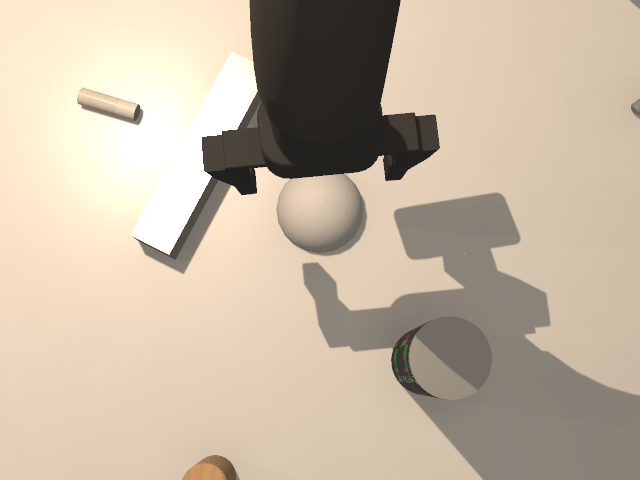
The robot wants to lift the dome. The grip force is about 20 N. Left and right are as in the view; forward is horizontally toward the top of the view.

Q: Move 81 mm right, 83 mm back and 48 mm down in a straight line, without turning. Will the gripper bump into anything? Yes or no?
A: No
